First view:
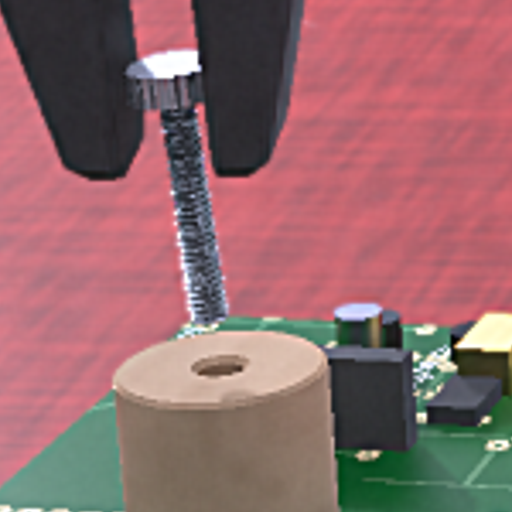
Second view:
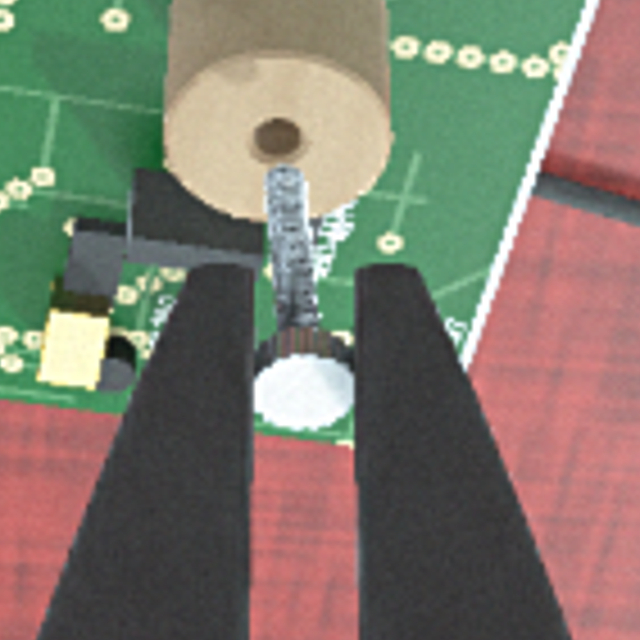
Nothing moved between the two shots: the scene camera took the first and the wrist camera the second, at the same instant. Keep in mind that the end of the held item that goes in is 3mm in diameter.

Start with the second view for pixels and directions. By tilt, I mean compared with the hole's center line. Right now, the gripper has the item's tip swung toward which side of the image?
Left

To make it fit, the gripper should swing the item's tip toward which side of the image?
Right

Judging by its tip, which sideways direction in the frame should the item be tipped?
Right
